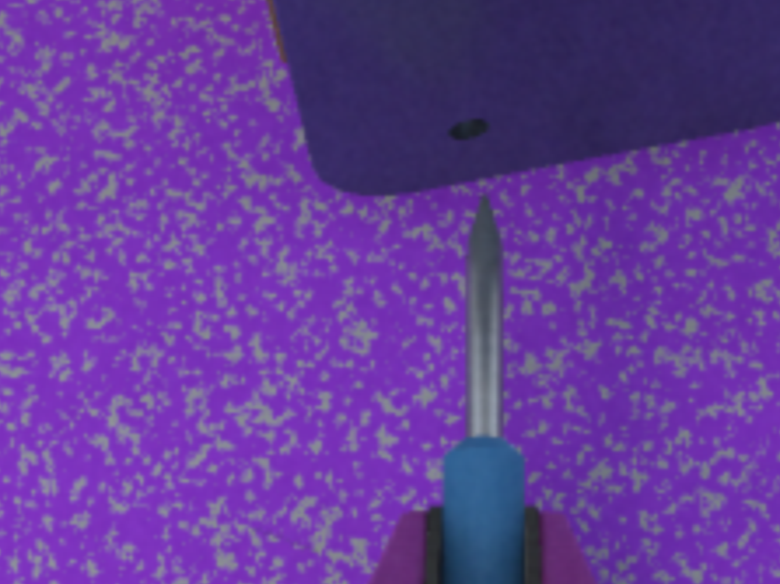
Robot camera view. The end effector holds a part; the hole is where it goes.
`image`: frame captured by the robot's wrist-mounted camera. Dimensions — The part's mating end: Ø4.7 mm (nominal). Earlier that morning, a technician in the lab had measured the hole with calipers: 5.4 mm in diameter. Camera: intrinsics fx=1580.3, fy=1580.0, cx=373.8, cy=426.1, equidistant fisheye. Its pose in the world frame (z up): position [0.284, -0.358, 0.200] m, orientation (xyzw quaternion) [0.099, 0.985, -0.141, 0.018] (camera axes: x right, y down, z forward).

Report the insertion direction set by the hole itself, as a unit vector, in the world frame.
[0.00, -1.00, 0.00]

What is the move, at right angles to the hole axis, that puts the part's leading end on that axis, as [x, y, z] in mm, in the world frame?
[0.1, 0.0, 1.2]

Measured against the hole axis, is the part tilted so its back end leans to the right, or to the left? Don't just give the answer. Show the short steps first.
Leading end at [484, 195]
30 mm back along its center line: [484, 423]
If it were straight, that would be at [537, 418]
The difference has a component of 53.2 px to the left
At about 8.31 px/mm, that's 53.2 / 8.31 = 6.4 mm
Its back end leans asin(6.4 / 30) = 12° that way, so its leading end points to the right
Final answer: Left

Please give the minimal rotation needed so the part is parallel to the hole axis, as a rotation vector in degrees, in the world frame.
[0, 0, 12]
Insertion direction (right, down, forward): [-0.19, -0.94, 0.28]
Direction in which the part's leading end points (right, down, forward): [0.03, -0.96, 0.28]
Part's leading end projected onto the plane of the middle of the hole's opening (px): [469, 133]
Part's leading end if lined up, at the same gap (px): [484, 191]
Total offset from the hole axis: 1.2 mm
